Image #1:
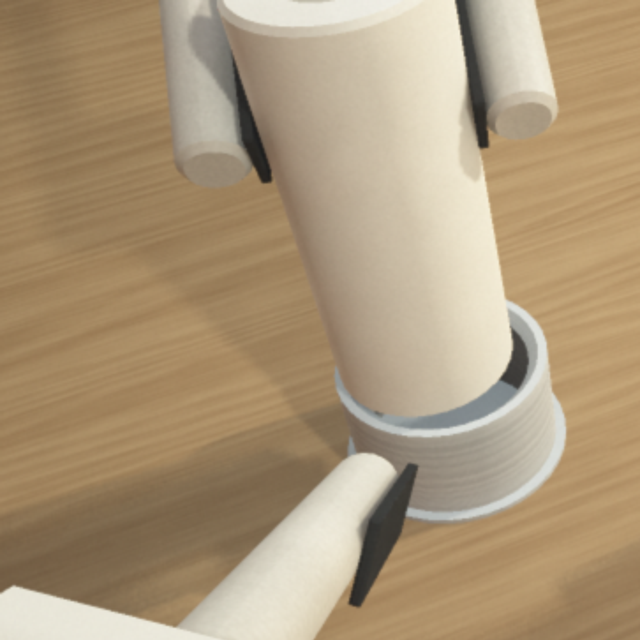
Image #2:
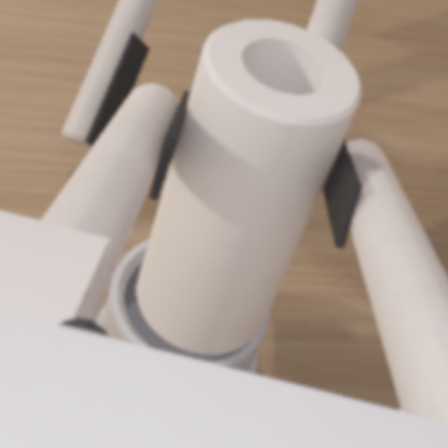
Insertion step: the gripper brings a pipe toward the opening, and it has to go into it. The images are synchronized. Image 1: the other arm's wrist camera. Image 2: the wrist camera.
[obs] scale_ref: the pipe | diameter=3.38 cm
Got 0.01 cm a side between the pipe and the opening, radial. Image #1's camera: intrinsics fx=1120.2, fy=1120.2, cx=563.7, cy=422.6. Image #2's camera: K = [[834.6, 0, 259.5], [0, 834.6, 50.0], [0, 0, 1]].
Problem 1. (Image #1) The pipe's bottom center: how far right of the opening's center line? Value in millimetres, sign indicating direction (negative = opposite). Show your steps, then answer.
Bottom at (425, 353), opening at (440, 359)
Gap along the axis ≈ 1.9 mm
Pushed straight in, it lands at (427, 360)
Its miss has a component of 13.6 px left
Scale that way ≈ 5.17 px/mm
Offset = 13.6 / 5.17 = 2.6 mm
Answer: -2.6

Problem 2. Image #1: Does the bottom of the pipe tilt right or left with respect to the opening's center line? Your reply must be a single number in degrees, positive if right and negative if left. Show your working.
Bottom at (425, 353)
50 mm back along its center line: (369, 127)
If it were straight, that would be at (374, 124)
The difference has a component of 5.4 px left
At about 6.25 px/mm, that's 5.4 / 6.25 = 0.9 mm
Its upper end leans asin(0.9 / 50) = 1° that way, so its bottom points right
Answer: 1

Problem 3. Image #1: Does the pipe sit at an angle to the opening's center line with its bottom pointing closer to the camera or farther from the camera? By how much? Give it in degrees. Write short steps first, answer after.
If it were straight, the pipe would be seen about 49° from end-on
It's seen about 48° from end-on
Its upper end leans 49 - 48 = 1° closer to the camera, so its bottom points farther from the camera
Answer: Farther, 1°
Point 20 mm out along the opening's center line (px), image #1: (423, 278)
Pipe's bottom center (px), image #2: (202, 295)
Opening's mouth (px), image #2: (191, 296)
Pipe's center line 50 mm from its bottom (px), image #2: (252, 155)
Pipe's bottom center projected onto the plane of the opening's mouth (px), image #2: (201, 300)

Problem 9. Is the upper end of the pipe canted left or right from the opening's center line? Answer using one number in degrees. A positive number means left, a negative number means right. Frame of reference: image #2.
-1

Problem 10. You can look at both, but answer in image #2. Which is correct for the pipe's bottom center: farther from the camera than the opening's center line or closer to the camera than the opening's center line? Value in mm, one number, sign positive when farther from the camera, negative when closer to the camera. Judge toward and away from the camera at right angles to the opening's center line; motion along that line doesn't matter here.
-0.1
